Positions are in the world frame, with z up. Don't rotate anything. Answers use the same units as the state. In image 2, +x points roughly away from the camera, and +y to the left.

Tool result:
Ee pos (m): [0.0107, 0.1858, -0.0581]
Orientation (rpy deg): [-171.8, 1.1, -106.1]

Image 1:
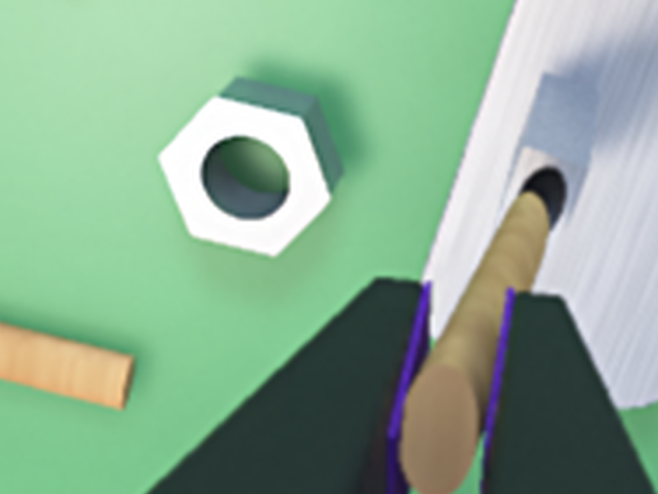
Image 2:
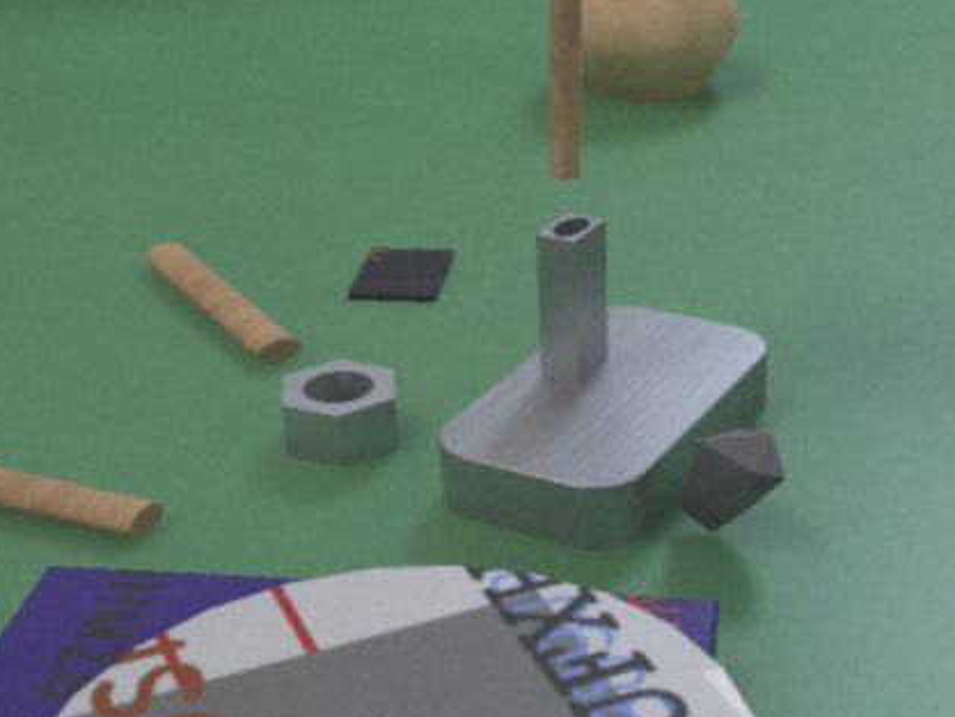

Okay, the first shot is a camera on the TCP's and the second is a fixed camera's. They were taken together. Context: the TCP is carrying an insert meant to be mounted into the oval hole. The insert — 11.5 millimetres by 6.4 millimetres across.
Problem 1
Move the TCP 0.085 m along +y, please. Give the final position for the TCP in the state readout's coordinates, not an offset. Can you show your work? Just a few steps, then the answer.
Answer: Now at [0.0107, 0.1858, -0.0581]
Move by [0.0000, 0.0850, 0.0000]
x: 0.0107 + 0.0000 = 0.0107
y: 0.1858 + 0.0850 = 0.2708
z: -0.0581 + 0.0000 = -0.0581
Answer: [0.0107, 0.2708, -0.0581]
